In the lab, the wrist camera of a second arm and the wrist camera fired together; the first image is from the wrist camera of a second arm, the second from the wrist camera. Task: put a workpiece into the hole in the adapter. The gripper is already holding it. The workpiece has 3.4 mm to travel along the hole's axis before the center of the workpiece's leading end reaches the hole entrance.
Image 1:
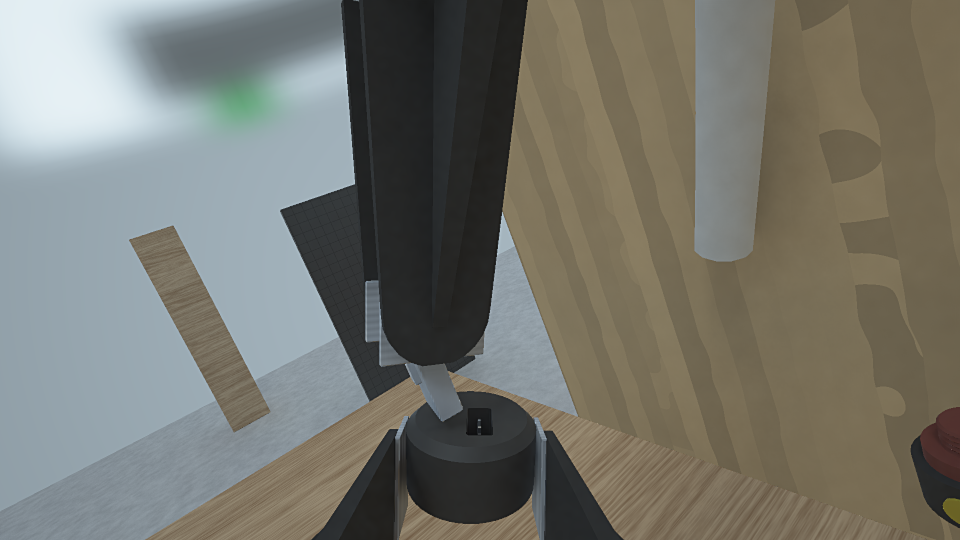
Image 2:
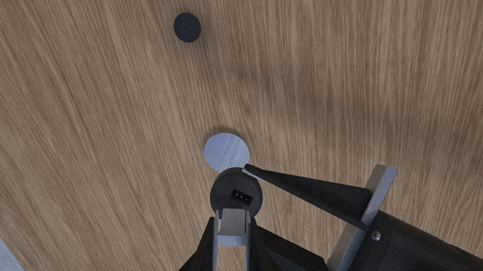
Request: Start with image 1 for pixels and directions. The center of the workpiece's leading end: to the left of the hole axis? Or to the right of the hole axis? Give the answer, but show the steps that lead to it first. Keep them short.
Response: Tip at (444, 405), hole at (479, 421)
Gap along the axis ≈ 3.4 mm
Pushed straight in, it lands at (444, 419)
Its miss has a component of 35.1 px to the left
Scale that way ≈ 4.33 px/mm
Offset = 35.1 / 4.33 = 8.1 mm
So: Left
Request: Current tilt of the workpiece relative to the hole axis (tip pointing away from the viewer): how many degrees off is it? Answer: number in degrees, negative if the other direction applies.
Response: +6
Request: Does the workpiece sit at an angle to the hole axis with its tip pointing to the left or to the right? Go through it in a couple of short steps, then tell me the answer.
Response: Tip at (444, 405)
10 mm back along its center line: (428, 369)
If it were straight, that would be at (444, 364)
The difference has a component of 15.5 px to the left
At about 4.45 px/mm, that's 15.5 / 4.45 = 3.5 mm
Its tail end leans asin(3.5 / 10) = 20° that way, so its tip points to the right
So: Right
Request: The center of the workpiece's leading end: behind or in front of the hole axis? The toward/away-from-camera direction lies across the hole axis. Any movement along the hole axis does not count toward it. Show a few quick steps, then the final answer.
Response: Image 1: tip at (444, 405), hole at (479, 421)
Image 2: tip at (234, 212), hole at (241, 197)
Let g be the gap along the axis, d the offset away from image 1's camera, and s the offset to the right in image 1
s ≈ -8.1 mm
In image 1 it looks 3.2 mm out along the axis: 0.88 g + 0.48 d + 0.02 s = 3.2
In image 2 it looks -4.6 mm across the axis (right is positive): -0.89 d + 0.46 s = -4.6
Solving: g = 3.3 mm, d = 1.0 mm
So: Behind
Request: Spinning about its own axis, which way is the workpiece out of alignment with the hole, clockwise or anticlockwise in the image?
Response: It's out anticlockwise.
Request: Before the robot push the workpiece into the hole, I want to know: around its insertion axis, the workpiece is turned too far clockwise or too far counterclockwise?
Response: Too far counterclockwise
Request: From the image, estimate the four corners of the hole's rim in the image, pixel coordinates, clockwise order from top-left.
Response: (467, 407), (491, 408), (493, 435), (466, 435)
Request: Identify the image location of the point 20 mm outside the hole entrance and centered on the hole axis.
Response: (481, 338)
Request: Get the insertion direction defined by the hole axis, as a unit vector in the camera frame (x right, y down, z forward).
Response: [-0.02, 0.98, 0.18]
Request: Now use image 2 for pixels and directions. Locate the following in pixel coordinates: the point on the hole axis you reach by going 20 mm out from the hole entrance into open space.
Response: (242, 210)
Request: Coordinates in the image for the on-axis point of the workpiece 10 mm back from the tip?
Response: (232, 226)
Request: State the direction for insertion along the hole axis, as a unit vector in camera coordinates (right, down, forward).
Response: [-0.02, -0.04, 1.00]
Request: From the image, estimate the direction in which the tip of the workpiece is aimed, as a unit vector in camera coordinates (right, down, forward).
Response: [0.03, -0.40, 0.92]
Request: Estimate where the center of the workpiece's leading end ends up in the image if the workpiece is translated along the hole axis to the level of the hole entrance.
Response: (234, 210)
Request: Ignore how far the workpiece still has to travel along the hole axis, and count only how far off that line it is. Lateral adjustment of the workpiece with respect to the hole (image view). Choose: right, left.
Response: Right
